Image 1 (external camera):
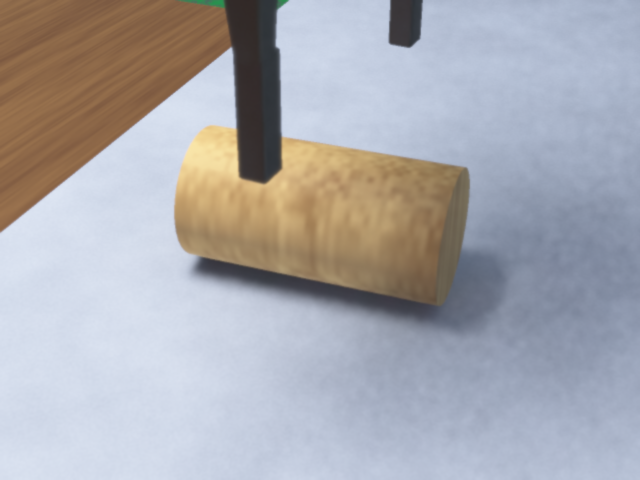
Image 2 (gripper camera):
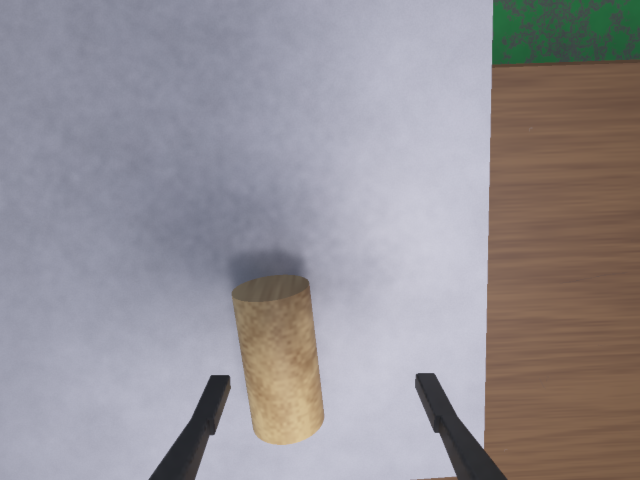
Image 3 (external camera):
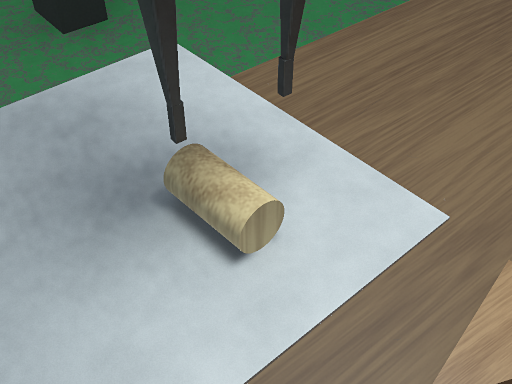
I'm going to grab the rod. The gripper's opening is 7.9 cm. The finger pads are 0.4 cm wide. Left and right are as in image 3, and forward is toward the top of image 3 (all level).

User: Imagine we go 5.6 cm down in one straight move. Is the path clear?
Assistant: No
